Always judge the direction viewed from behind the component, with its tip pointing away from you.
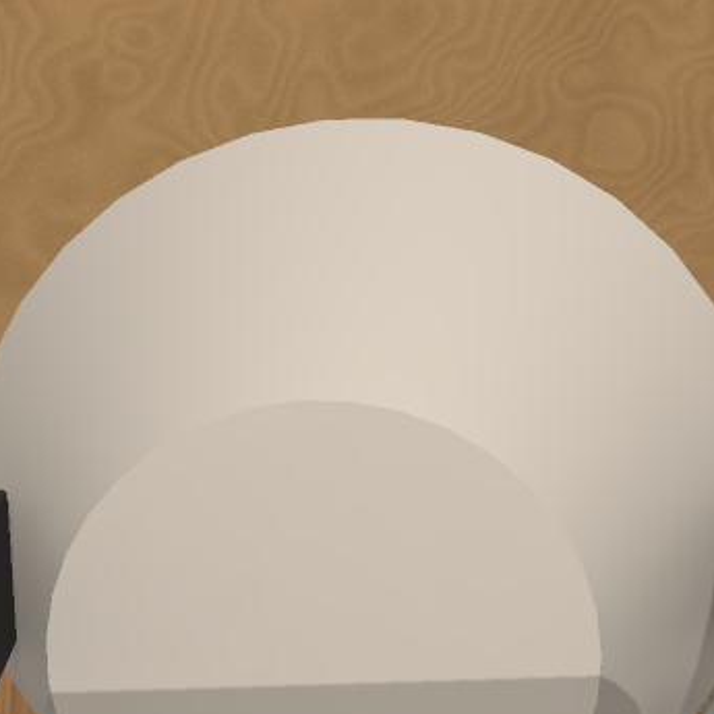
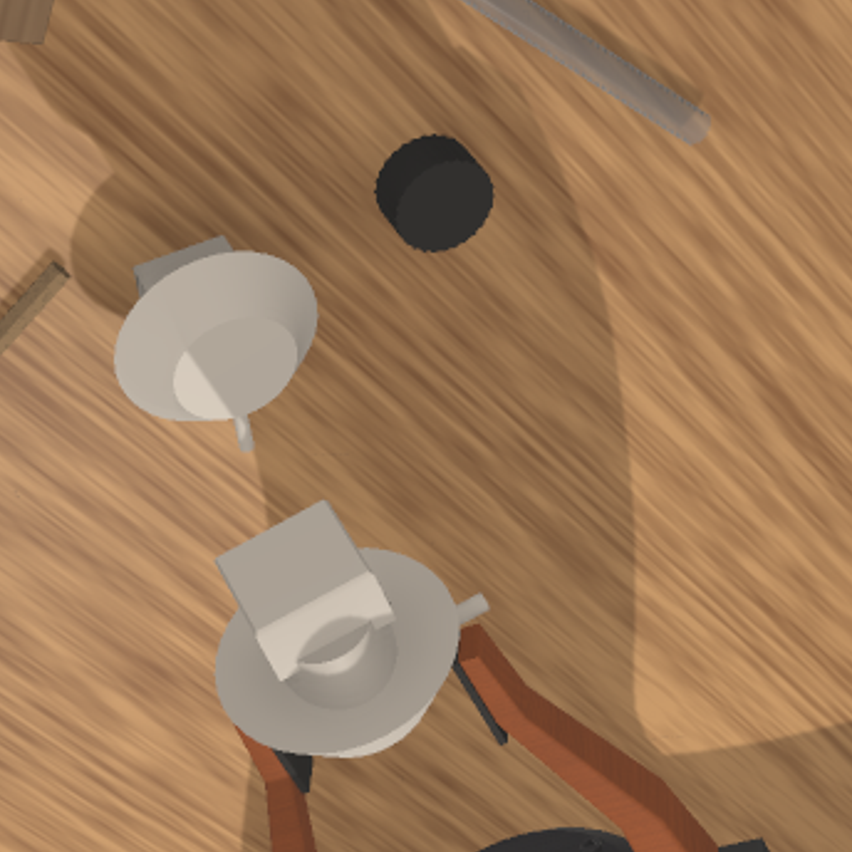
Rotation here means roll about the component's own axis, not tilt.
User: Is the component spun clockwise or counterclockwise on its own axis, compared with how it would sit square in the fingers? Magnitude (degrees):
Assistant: Clockwise, 25 deg
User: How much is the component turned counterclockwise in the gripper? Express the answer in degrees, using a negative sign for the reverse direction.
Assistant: -25
